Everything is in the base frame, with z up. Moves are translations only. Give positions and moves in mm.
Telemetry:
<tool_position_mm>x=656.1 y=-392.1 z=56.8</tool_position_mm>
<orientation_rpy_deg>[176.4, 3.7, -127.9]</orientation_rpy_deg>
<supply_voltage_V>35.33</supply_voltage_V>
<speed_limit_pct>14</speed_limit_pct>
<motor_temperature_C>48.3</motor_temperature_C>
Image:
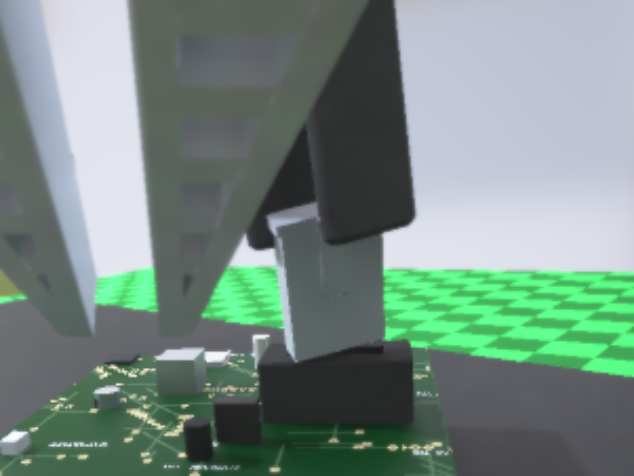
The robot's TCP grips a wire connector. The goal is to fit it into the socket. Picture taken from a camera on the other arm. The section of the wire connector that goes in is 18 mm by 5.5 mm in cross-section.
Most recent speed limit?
14%
